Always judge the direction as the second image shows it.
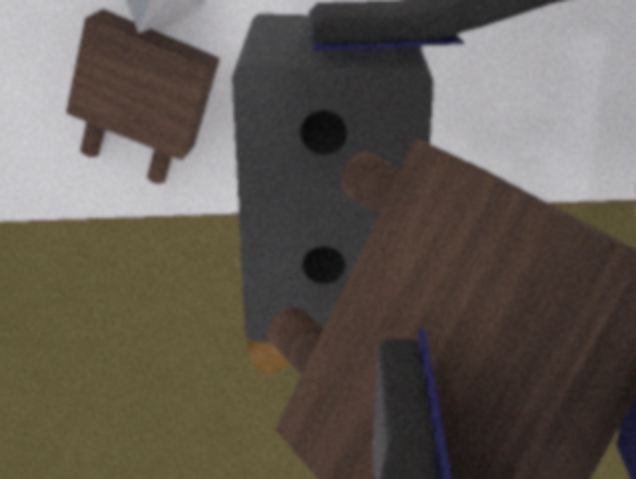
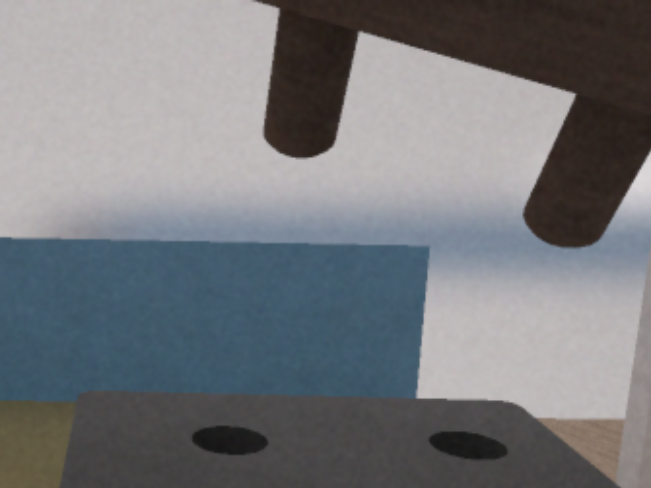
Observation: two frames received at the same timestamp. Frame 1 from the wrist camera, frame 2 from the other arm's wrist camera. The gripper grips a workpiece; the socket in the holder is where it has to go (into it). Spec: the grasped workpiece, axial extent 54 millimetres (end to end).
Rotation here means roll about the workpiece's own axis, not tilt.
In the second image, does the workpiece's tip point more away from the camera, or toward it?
Away
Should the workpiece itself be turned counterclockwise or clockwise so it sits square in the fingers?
Counterclockwise
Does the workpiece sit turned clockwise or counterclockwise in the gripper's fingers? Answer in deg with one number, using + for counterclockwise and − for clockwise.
-29
